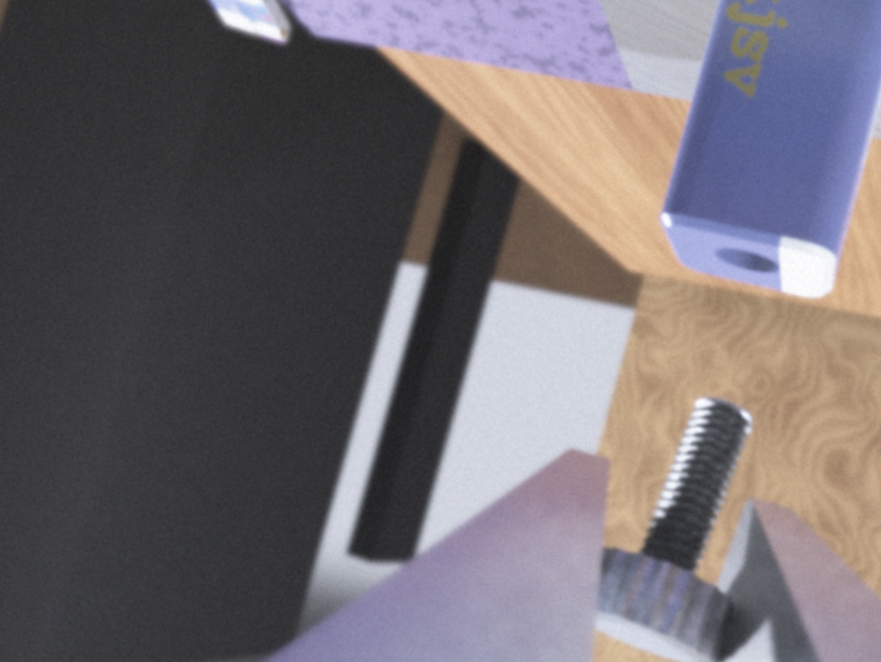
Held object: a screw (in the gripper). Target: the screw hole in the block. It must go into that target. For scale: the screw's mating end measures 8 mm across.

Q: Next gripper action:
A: Tilt the screw's rear end 5° right and 17° away from the camera, pivoting on its leading end. Move the screw 2.2 mm left and 2.9 mm towards the camera. Then guide it straight in.

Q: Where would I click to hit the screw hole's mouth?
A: [747, 260]

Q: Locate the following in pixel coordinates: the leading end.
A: [724, 411]

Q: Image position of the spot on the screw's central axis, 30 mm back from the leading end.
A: [642, 629]

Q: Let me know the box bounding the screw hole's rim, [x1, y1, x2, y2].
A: [714, 248, 780, 272]

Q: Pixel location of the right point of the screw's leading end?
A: [752, 421]

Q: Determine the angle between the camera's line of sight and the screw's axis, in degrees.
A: 67°

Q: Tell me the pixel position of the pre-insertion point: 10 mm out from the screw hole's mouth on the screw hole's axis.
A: [727, 336]

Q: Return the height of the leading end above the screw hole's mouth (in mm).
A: 19.1 mm

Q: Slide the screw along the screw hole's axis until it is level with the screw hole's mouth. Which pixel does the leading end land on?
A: [762, 270]

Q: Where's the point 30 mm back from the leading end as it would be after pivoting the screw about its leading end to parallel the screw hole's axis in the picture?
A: [664, 636]
